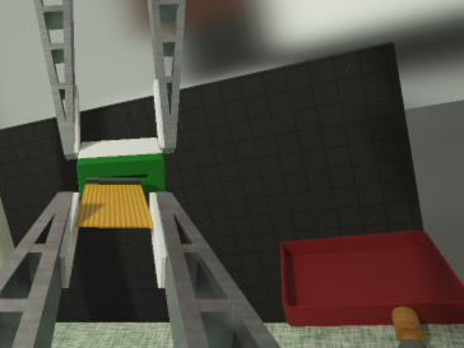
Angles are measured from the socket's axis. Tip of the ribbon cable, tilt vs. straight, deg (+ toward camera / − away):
-12°

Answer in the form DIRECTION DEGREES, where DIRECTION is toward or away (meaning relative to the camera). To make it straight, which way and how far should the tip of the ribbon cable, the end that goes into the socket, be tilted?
toward 12

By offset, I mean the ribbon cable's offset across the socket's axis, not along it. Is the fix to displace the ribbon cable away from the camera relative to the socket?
Yes

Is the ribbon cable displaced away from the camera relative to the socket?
No

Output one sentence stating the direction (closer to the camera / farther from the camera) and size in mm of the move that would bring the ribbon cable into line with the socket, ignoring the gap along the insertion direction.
Move it 1 mm farther from the camera.

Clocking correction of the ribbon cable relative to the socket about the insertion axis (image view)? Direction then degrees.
CCW 5 deg

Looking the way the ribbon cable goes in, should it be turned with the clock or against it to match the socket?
Against it

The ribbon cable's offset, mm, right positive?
-3 mm

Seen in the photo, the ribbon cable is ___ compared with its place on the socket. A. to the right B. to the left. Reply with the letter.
B
